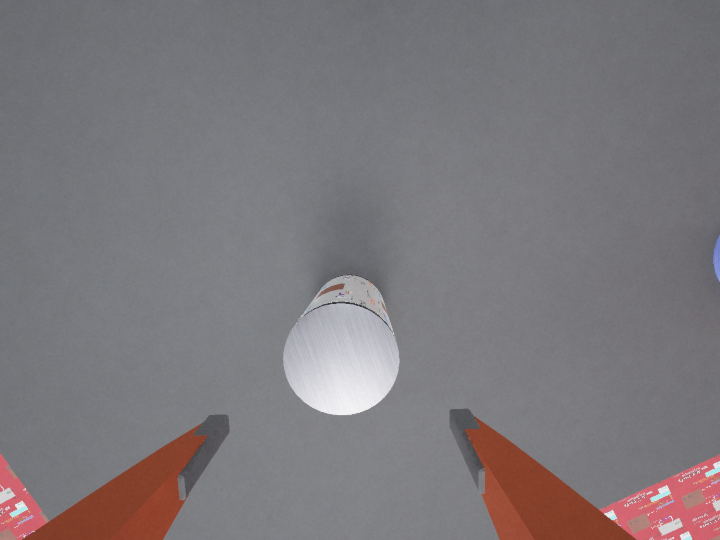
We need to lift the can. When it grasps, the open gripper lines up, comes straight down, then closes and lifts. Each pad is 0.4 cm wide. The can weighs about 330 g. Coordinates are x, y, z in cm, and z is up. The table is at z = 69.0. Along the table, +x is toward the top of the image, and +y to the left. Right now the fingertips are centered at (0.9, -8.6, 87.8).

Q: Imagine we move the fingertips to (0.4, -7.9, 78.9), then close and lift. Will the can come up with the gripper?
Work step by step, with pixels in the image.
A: Open fingertips: (277, 347) and (399, 344)
Their height above the table: 9.9 cm
Way in: clear.
The fingers overlap it by 2.3 cm from their tips.
Width at the pads: 6.6 cm
Once gripped, the pads press on it head-on.
Weight: about 330 g
Center of mass: (346, 328), 0.2 cm horizontally from the middle of where it's gripped
The pads can hold that.
Answer: Yes
